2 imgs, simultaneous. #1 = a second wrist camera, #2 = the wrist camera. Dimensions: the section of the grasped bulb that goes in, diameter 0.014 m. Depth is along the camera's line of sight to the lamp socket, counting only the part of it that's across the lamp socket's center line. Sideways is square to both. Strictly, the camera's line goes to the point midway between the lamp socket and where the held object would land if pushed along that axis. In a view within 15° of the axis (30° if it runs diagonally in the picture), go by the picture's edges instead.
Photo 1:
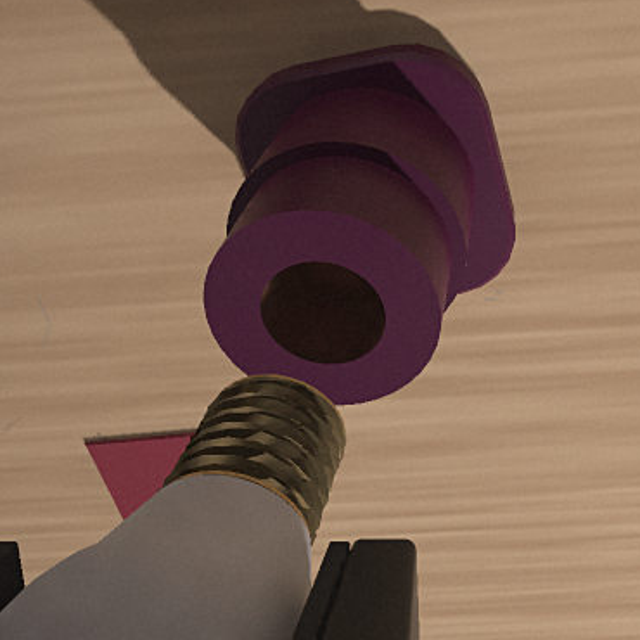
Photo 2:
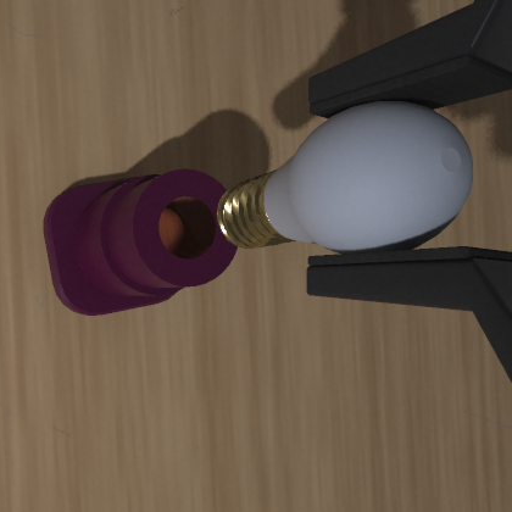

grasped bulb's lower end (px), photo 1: [279, 426]
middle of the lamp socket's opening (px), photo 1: [323, 314]
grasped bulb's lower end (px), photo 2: [244, 216]
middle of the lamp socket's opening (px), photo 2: [187, 227]
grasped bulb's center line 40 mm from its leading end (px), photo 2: [446, 161]
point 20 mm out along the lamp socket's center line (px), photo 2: [240, 215]
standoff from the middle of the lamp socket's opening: 20.4 mm
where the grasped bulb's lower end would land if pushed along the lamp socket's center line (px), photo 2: [190, 228]
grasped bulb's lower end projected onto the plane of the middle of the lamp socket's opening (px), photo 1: [324, 309]
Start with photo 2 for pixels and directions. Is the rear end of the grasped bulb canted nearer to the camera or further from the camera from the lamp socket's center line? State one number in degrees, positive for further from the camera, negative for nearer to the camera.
3
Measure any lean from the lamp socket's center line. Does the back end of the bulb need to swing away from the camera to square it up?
No
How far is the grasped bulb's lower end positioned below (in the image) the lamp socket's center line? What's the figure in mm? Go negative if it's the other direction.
0.4
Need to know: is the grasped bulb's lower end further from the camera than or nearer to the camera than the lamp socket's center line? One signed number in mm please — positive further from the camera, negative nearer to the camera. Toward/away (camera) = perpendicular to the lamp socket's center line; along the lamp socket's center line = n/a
0.7
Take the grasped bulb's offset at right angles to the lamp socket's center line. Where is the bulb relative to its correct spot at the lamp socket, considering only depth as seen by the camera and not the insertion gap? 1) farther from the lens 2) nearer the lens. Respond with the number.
1
